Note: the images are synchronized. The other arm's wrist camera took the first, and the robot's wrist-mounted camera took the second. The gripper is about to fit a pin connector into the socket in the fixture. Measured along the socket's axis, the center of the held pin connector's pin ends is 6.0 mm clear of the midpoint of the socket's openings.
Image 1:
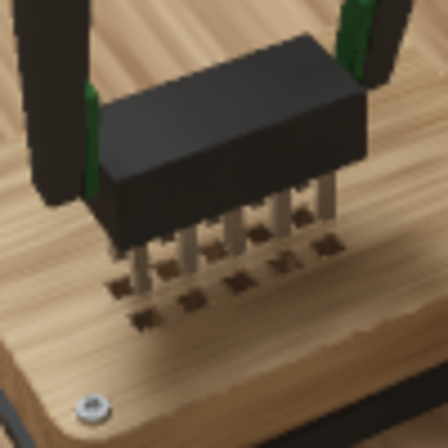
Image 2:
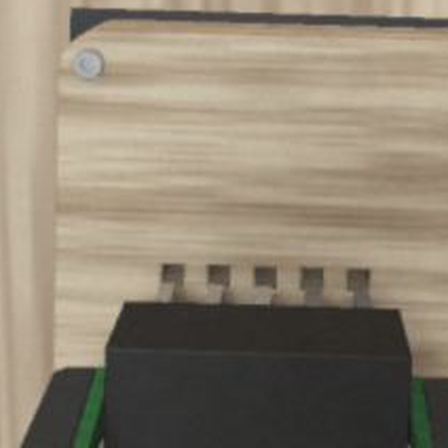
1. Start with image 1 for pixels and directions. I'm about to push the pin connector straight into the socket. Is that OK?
Yes. It's lined up and straight, so push it straight in.
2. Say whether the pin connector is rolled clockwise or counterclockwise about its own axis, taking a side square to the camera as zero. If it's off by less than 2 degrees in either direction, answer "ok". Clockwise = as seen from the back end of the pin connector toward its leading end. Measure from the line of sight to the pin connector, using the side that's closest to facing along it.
Counterclockwise
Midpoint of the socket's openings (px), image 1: (226, 265)
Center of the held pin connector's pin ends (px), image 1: (223, 235)
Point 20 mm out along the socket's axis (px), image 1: (221, 168)
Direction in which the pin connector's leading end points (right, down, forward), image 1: [-0.01, 0.75, 0.66]
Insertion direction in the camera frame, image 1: [-0.01, 0.75, 0.66]
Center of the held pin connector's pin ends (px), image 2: (263, 317)
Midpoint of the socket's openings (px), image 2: (264, 302)
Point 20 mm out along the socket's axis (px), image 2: (260, 367)
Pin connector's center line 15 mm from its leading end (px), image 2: (260, 368)
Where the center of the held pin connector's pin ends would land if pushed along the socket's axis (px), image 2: (264, 299)
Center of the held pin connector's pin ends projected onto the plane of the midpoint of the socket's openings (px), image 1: (225, 263)
